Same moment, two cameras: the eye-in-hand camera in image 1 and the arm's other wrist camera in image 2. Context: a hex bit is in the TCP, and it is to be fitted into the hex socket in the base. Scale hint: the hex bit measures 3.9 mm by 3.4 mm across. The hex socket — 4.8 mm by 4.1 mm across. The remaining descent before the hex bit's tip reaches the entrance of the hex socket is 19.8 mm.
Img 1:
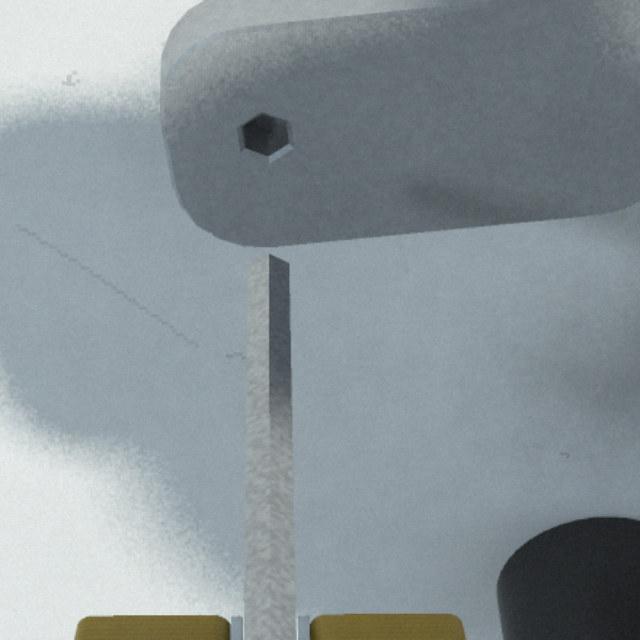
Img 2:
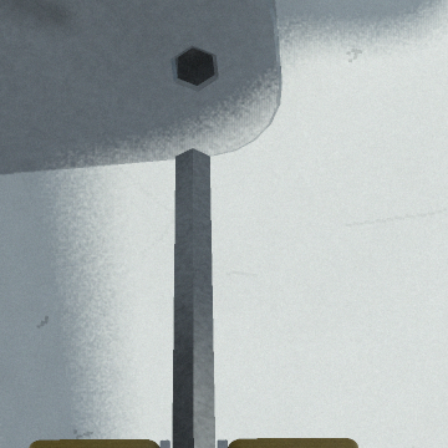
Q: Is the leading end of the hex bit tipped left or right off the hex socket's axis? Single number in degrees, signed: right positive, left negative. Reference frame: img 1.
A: 0.8
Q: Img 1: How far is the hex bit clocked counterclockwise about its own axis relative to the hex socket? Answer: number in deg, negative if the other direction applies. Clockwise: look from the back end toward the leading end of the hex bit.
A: -6.4
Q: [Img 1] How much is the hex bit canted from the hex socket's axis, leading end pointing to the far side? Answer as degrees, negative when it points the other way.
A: 3.8
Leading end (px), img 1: (268, 271)
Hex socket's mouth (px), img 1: (265, 137)
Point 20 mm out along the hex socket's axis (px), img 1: (269, 273)
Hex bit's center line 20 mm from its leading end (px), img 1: (269, 422)
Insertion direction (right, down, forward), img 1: [-0.03, -0.68, 0.73]
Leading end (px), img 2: (192, 162)
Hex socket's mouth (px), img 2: (194, 68)
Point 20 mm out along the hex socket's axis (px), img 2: (192, 164)
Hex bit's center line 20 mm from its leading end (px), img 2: (193, 293)
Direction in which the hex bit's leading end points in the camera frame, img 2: [-0.02, -0.63, 0.77]
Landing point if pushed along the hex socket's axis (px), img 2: (195, 68)
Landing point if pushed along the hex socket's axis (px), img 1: (265, 137)
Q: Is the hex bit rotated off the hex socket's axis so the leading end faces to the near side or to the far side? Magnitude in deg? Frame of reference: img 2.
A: 3.8 deg to the near side
